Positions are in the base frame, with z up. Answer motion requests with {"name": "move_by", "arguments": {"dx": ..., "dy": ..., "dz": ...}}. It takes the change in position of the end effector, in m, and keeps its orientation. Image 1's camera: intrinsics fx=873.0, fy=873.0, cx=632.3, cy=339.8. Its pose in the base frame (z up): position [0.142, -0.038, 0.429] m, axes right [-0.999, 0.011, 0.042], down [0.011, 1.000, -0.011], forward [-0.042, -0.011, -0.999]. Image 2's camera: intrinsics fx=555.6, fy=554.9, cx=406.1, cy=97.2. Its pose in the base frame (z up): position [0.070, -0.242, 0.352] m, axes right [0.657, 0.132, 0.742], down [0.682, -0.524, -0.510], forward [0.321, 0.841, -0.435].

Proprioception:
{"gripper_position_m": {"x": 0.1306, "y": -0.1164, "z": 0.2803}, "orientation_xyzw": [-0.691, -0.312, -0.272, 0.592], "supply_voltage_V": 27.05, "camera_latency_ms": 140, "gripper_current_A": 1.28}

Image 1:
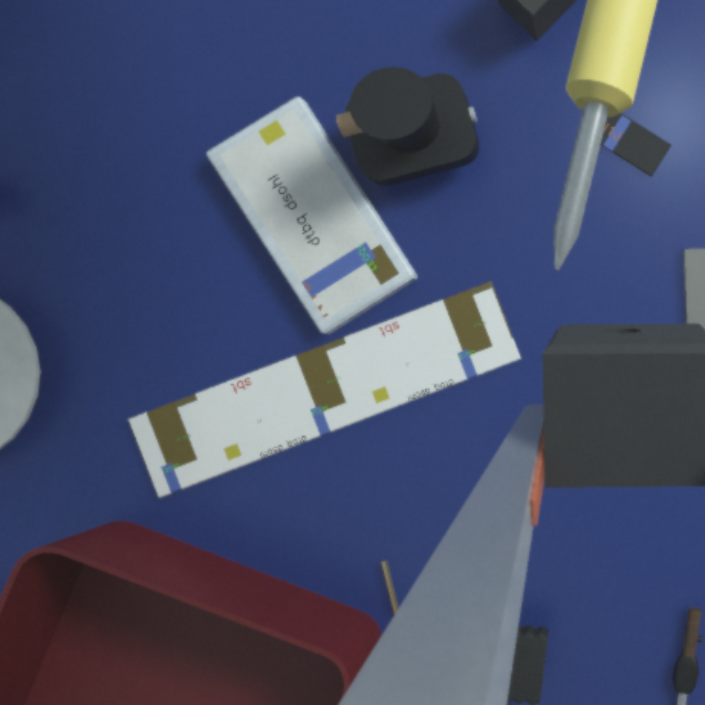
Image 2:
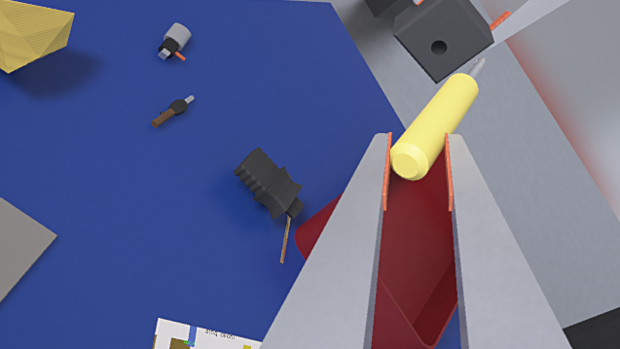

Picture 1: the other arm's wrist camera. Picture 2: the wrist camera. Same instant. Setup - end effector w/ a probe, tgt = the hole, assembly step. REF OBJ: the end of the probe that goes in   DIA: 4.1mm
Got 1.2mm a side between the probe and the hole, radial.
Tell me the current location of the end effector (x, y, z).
{"x": 0.1306, "y": -0.1164, "z": 0.2803}
